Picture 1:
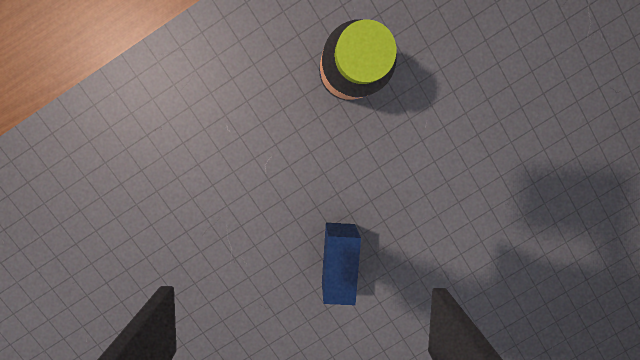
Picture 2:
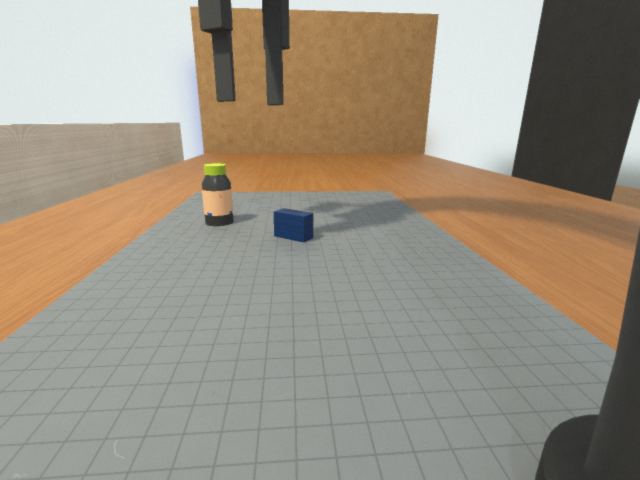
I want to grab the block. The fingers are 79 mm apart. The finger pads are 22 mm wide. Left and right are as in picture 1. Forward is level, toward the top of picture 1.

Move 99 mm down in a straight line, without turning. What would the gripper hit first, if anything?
Nothing
